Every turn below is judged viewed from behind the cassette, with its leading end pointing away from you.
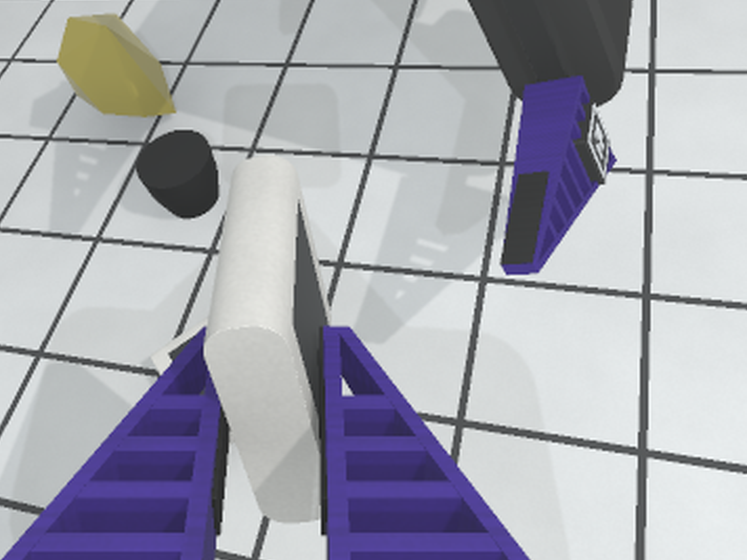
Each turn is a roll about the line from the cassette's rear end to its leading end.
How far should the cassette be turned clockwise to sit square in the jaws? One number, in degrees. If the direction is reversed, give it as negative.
+11
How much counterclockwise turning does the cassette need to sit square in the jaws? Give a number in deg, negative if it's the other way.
-11
